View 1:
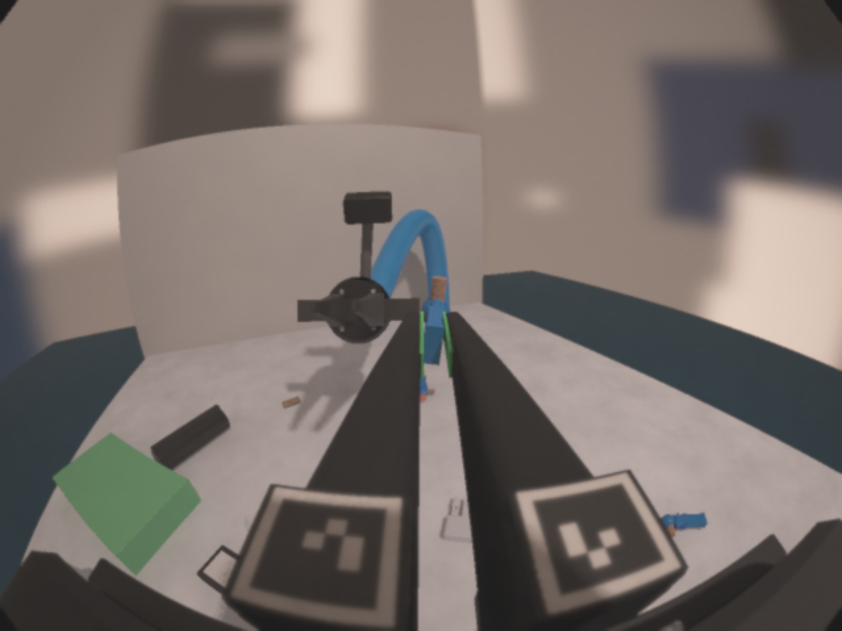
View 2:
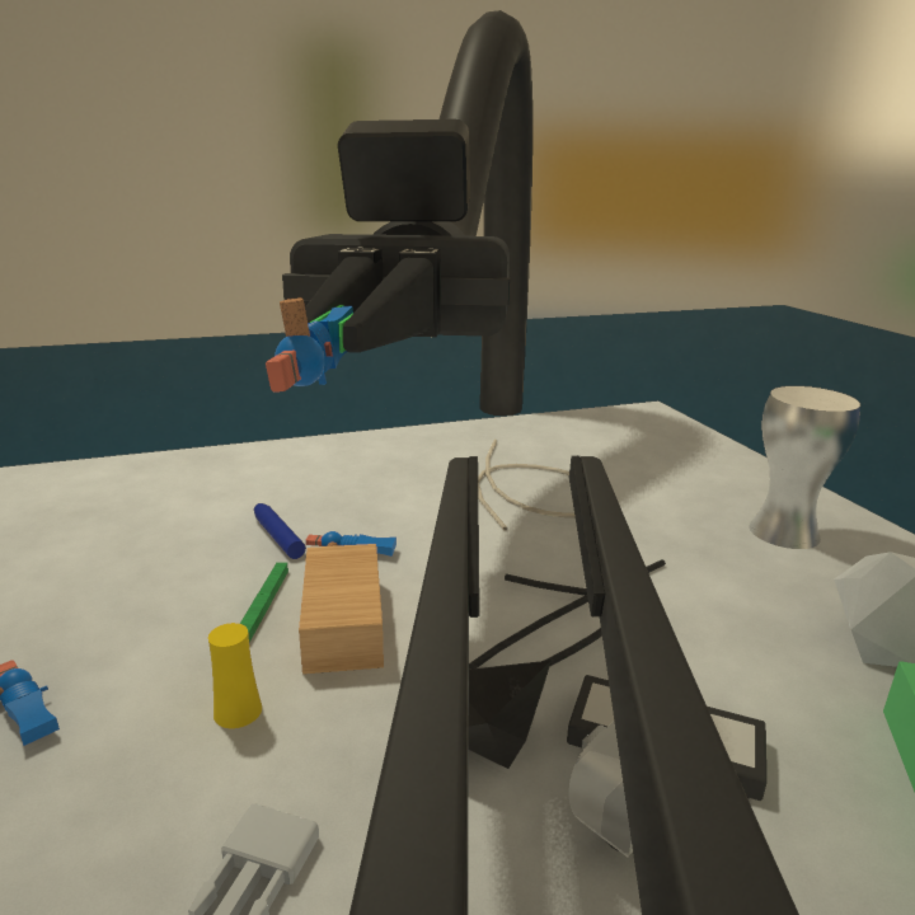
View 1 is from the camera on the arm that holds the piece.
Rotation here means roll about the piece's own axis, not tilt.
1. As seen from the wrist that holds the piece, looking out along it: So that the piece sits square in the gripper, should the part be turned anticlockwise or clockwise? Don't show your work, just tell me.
Anticlockwise
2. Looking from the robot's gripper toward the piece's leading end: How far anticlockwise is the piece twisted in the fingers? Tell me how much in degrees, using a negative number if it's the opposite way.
-7
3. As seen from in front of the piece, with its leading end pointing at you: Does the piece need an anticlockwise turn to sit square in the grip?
No
